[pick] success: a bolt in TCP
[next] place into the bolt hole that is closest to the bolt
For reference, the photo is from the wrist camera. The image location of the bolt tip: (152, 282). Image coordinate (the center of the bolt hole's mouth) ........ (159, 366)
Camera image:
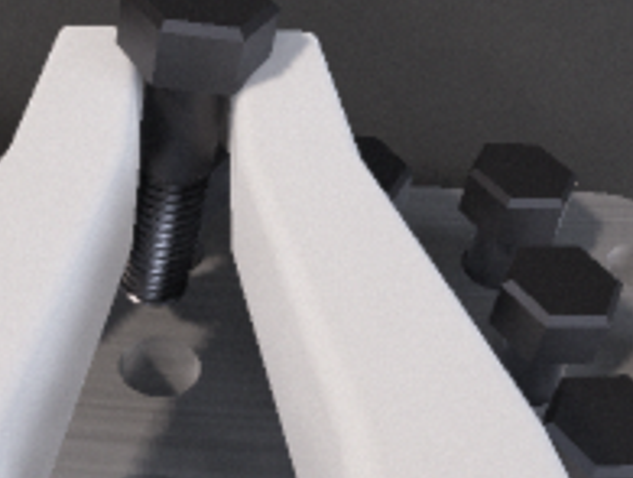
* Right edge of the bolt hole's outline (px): (200, 368)
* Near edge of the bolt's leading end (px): (150, 308)
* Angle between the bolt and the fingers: 90°
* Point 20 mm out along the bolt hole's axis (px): (169, 233)
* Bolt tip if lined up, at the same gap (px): (162, 323)
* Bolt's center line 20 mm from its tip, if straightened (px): (161, 138)
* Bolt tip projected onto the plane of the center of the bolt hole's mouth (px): (149, 325)

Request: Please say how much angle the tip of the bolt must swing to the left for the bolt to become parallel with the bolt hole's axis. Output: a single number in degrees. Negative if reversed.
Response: -5

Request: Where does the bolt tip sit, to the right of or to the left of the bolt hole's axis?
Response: Left

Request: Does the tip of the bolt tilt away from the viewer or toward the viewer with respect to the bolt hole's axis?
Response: Away

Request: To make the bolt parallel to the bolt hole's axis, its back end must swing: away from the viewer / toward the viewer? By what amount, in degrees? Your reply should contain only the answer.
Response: 2° away

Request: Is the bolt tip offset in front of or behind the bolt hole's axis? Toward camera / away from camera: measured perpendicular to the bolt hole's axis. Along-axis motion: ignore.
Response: Behind

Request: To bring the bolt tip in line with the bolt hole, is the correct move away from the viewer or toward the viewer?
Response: Toward
